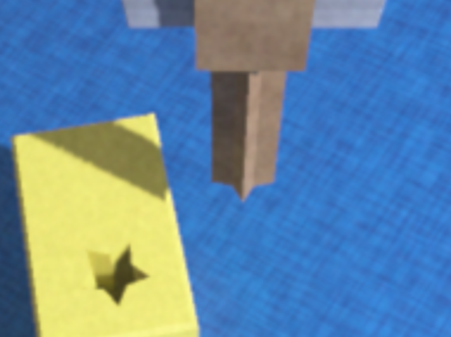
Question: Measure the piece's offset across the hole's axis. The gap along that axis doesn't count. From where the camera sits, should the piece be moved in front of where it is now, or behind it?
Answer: in front

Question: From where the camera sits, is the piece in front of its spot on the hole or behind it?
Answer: behind

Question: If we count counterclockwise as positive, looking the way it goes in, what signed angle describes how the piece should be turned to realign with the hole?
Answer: 11°

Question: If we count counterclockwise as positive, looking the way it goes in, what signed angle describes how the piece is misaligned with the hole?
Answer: -11°

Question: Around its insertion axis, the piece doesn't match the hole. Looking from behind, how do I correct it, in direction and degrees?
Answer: Counter-clockwise by 11°

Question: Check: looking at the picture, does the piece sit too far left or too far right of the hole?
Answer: Too far right

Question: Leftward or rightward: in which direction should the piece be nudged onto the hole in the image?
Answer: Leftward

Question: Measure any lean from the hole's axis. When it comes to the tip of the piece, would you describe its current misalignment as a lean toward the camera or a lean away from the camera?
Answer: Away

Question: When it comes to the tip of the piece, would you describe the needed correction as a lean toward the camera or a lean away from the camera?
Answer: Toward

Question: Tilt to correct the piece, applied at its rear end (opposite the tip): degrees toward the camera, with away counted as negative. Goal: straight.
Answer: -3°
